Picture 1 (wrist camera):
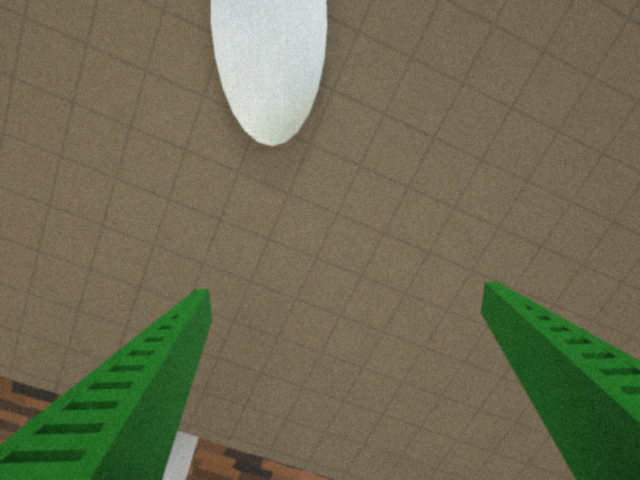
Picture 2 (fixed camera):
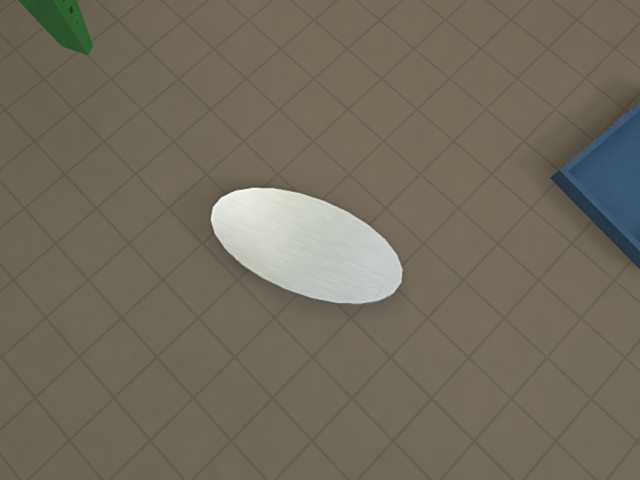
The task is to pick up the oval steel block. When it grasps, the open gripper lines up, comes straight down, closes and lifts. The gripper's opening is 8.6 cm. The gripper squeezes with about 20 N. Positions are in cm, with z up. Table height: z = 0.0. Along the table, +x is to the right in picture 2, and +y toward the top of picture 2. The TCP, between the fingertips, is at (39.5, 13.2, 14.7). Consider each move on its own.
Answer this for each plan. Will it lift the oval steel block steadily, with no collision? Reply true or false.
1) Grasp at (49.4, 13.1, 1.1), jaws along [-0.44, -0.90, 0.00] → true
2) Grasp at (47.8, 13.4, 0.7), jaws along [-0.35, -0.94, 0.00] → true
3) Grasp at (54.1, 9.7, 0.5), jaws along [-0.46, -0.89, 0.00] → false
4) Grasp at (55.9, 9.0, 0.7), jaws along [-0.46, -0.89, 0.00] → false
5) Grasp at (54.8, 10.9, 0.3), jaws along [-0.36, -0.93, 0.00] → false
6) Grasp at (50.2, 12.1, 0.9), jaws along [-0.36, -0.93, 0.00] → true
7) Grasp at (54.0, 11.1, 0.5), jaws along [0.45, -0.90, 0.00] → false
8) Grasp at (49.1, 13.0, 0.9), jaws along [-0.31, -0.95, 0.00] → true
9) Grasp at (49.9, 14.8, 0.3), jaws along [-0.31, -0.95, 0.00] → false
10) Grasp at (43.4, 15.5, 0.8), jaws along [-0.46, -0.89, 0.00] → false
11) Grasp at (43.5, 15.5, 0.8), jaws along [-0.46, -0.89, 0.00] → false
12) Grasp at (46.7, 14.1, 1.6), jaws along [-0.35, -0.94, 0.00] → false
